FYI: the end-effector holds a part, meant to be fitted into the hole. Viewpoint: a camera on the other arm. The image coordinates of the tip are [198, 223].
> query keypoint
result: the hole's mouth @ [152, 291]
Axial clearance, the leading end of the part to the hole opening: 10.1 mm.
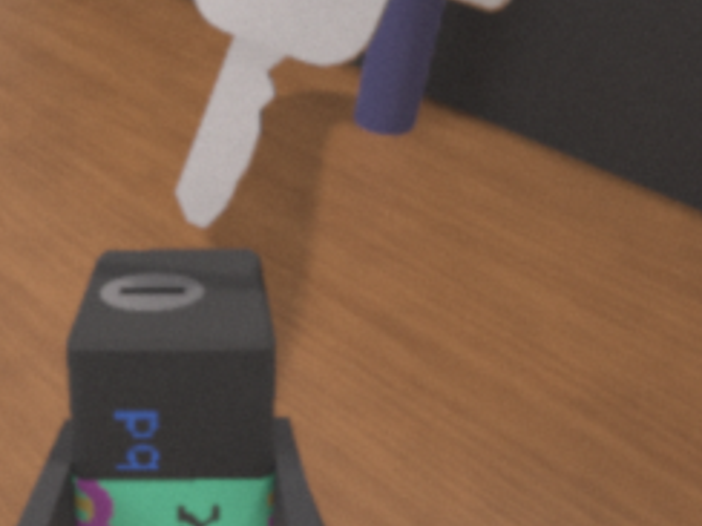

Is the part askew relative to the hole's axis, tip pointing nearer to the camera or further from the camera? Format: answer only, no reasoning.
Nearer
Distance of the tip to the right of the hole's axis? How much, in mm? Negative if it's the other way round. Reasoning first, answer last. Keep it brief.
Tip at [198, 223], hole at [152, 291]
Gap along the axis ≈ 10.1 mm
Pushed straight in, it lands at [199, 291]
Its miss has a component of 46.9 px to the right
Scale that way ≈ 6.99 px/mm
Offset = 46.9 / 6.99 = 6.7 mm
So: 6.7
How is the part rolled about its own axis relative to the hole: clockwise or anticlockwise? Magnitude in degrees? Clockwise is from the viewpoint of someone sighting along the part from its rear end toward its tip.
Clockwise, 18°
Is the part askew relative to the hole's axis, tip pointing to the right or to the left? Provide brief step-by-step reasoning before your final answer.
Tip at [198, 223]
30 mm back along its center line: [277, 17]
If it were straight, that would be at [195, 2]
The difference has a component of 83.5 px to the right
At about 7.58 px/mm, that's 83.5 / 7.58 = 11.0 mm
Its rear end leans asin(11.0 / 30) = 22° that way, so its tip points to the left
So: Left
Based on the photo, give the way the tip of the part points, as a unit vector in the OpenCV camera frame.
[-0.35, 0.92, 0.19]
